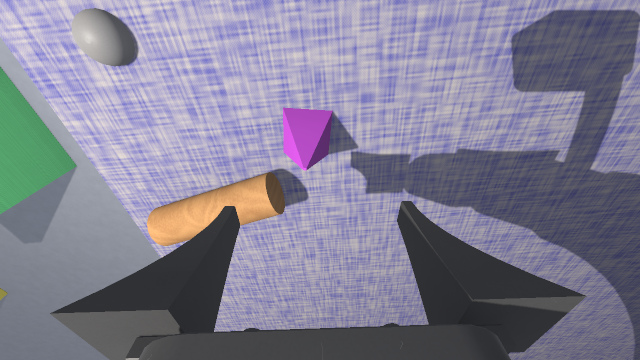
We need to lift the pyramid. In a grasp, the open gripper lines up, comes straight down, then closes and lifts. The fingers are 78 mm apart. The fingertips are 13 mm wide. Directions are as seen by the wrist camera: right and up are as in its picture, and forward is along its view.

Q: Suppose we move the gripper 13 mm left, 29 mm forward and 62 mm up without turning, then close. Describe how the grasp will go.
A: The fingers miss it, and close on air.

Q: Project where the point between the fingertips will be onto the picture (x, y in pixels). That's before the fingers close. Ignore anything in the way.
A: (297, 103)

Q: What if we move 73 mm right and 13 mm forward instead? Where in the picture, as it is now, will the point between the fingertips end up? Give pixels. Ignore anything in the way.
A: (455, 209)

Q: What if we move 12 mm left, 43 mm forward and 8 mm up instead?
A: (300, 191)

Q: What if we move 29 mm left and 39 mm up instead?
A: (259, 132)
